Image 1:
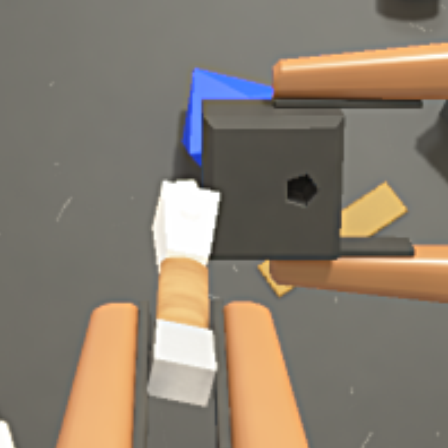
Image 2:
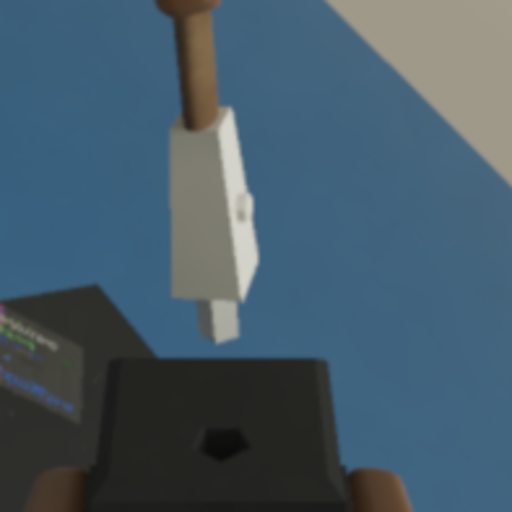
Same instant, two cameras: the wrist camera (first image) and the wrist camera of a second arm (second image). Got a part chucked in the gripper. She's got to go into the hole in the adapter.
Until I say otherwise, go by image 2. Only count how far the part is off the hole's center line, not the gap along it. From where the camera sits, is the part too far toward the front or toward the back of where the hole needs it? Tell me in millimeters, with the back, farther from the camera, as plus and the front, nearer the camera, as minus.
+22 mm
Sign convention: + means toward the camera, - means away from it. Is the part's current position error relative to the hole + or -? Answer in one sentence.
The error is -.
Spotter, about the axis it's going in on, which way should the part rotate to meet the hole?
Counterclockwise
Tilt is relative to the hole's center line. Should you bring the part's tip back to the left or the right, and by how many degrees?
The left, 4°
